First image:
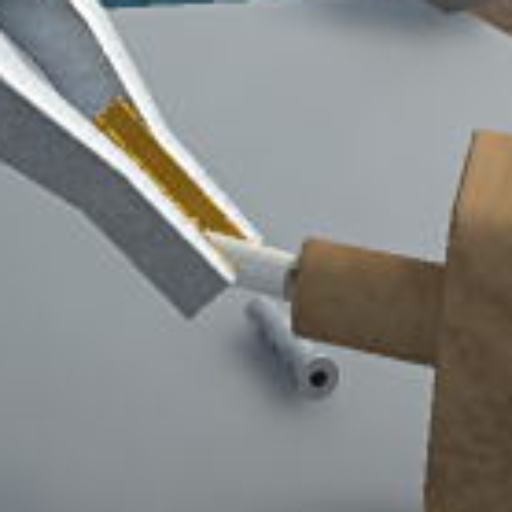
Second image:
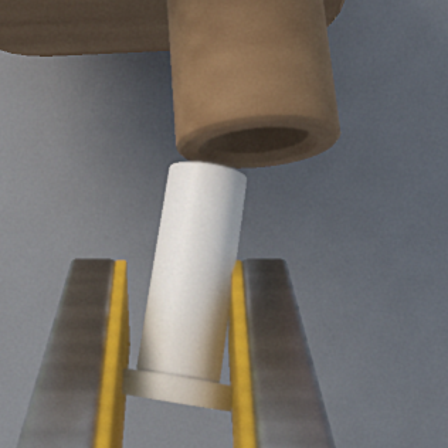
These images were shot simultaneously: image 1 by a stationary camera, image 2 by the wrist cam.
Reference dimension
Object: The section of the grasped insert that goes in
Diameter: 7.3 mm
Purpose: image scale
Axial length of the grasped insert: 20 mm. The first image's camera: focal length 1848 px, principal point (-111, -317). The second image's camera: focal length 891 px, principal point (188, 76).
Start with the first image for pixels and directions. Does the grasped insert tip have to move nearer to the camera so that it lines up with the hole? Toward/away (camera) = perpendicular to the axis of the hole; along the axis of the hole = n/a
Yes
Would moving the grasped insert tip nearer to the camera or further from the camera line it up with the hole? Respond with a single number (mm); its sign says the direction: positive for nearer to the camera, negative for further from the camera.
4.9
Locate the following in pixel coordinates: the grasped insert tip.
(292, 278)
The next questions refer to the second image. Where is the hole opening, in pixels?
(258, 146)
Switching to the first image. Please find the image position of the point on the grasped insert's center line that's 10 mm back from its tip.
(234, 262)
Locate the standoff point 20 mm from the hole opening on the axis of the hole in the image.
(174, 258)
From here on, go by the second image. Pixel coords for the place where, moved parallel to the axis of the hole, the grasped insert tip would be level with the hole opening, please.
(206, 153)
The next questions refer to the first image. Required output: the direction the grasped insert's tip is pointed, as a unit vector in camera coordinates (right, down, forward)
[0.82, 0.09, -0.57]
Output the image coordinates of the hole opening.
(300, 285)
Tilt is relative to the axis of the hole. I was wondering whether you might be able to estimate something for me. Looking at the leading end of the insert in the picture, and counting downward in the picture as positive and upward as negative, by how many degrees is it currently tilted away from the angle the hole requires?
+4°
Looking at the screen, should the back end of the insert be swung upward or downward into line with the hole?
downward
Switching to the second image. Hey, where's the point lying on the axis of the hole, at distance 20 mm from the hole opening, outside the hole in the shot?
(280, 373)
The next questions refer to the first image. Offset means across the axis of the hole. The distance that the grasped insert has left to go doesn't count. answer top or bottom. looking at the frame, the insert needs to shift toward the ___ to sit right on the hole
bottom
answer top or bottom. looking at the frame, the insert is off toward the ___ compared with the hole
top
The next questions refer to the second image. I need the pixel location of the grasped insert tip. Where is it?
(208, 173)
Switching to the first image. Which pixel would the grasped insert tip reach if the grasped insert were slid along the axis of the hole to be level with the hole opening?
(304, 281)
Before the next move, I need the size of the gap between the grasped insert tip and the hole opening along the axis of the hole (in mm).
1.9
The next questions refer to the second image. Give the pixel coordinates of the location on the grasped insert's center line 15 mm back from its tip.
(183, 339)
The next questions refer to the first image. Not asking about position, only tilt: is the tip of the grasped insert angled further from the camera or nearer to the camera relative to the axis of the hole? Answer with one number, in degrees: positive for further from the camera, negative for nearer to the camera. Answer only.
-12
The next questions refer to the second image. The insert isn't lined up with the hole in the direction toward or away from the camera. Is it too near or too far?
Too far
